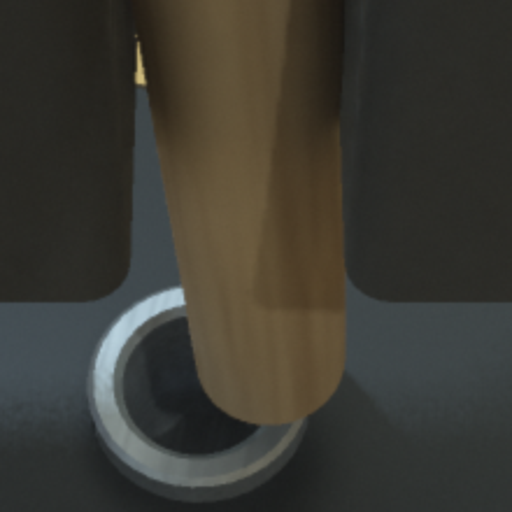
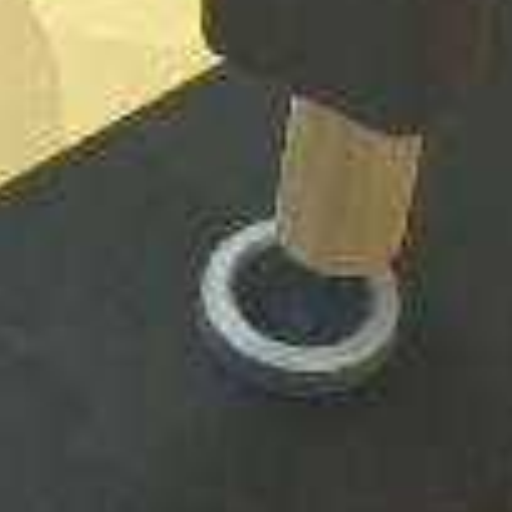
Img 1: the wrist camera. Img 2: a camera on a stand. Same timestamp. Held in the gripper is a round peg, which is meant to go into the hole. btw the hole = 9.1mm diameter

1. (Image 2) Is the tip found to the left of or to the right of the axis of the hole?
right
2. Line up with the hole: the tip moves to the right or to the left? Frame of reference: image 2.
left
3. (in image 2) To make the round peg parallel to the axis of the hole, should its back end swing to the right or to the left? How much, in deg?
right, 1°
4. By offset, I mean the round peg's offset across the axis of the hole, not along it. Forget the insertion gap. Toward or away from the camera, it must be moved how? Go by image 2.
Toward the camera
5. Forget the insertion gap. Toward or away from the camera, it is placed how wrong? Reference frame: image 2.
Too far away from the camera
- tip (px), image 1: (270, 356)
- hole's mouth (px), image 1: (198, 380)
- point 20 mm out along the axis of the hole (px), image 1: (184, 206)
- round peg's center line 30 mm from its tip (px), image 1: (242, 49)
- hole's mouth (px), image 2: (303, 289)
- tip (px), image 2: (339, 225)
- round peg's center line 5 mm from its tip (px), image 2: (347, 176)
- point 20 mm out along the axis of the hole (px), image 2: (343, 80)
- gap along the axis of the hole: 0.002 m
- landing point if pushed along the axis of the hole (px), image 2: (334, 249)
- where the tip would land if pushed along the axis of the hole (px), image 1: (270, 374)
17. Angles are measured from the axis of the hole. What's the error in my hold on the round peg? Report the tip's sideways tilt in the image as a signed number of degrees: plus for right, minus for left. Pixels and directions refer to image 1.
2°
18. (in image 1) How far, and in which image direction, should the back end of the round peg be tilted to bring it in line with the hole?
2° to the right
